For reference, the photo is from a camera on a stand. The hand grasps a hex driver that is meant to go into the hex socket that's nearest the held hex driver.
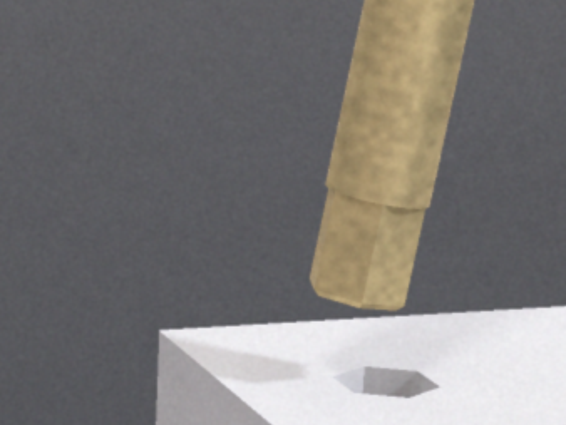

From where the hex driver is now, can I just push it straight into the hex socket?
Not yet. Swing the hex driver's upper end 9° left and 4° to the near side, pivoting on its leading end. Twist it 18° counterclockwise, as seen from its upper end. Shift the hex driver 3.3 mm right and 1.2 mm to the far side. Then guide it straight in.
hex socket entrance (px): (386, 381)
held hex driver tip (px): (355, 298)
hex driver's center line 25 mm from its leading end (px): (411, 37)
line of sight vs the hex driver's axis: 79°
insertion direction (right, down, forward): [-0.02, 0.98, 0.21]
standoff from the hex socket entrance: 8.3 mm
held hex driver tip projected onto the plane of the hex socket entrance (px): (350, 383)
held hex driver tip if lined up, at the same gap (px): (391, 296)
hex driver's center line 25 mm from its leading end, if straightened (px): (369, 35)
